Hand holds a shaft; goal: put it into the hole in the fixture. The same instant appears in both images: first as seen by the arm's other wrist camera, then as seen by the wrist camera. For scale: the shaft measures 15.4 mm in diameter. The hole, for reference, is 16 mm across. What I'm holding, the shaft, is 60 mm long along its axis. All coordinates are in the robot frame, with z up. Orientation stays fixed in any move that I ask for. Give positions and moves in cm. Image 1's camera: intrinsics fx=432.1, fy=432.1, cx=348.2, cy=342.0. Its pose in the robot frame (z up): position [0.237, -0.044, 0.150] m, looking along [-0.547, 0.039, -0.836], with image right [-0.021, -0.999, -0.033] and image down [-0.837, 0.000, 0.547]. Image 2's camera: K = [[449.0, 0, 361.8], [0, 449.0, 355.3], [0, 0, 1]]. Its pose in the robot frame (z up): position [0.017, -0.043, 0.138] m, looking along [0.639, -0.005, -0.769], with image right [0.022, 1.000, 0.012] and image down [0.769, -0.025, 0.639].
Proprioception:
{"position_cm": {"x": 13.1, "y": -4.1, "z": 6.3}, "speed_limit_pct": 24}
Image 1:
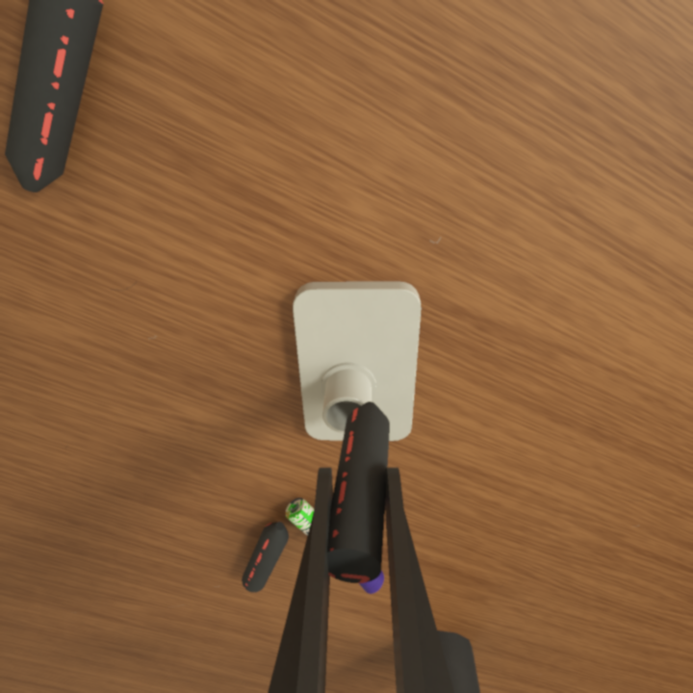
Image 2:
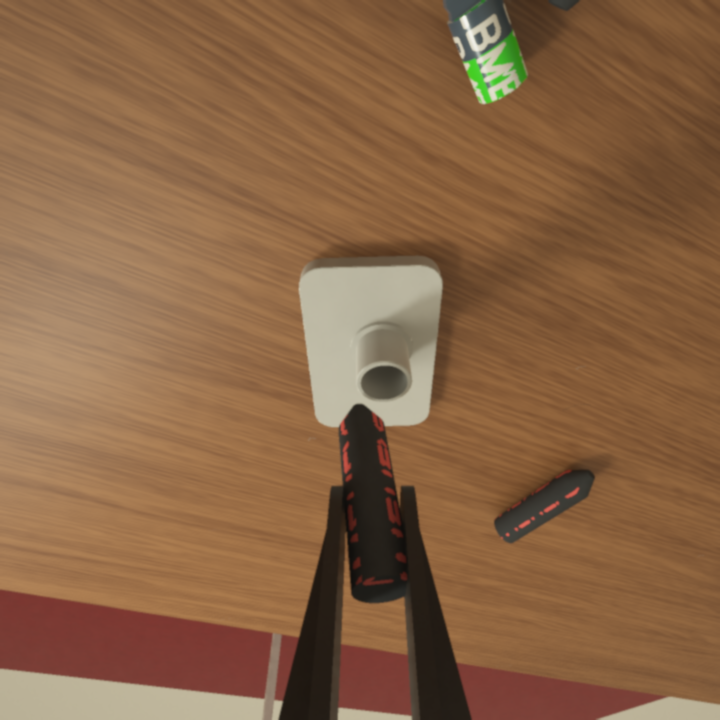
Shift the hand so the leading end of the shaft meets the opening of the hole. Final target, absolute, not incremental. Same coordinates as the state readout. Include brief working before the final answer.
Now at {"x": 13.1, "y": -4.1, "z": 6.3}
Move by {"x": -0.8, "y": 0.9, "z": -0.3}
x: 13.1 - 0.8 = 12.3
y: -4.1 + 0.9 = -3.2
z: 6.3 - 0.3 = 6.0
Answer: {"x": 12.3, "y": -3.2, "z": 6.0}
